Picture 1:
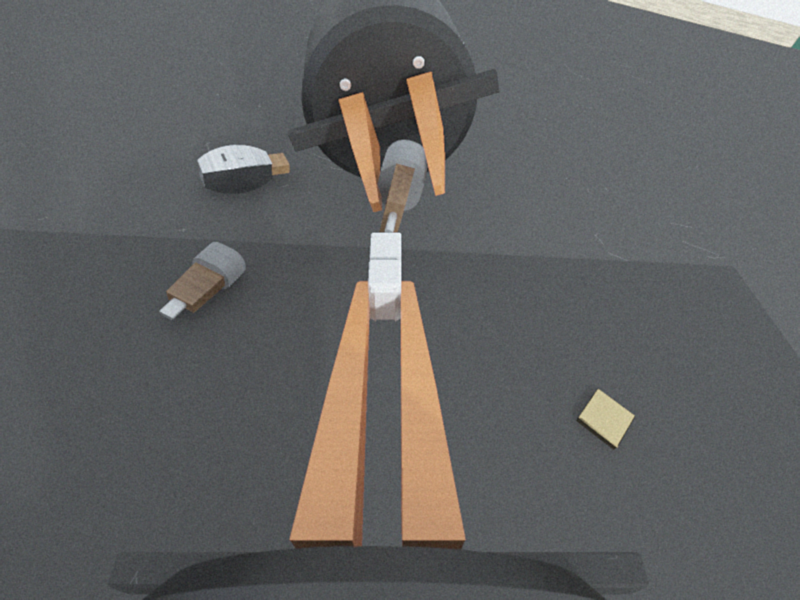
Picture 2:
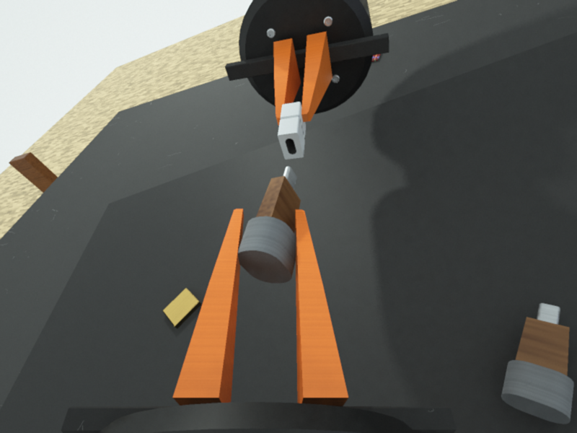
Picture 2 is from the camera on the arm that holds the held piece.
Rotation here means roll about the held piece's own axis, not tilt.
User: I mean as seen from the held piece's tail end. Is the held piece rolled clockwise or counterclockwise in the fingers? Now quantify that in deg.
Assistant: counterclockwise, 28 degrees
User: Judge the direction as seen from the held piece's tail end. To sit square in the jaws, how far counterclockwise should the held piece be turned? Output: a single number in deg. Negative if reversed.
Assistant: -28
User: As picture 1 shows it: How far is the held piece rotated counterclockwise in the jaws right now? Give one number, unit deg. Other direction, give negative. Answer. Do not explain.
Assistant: -28
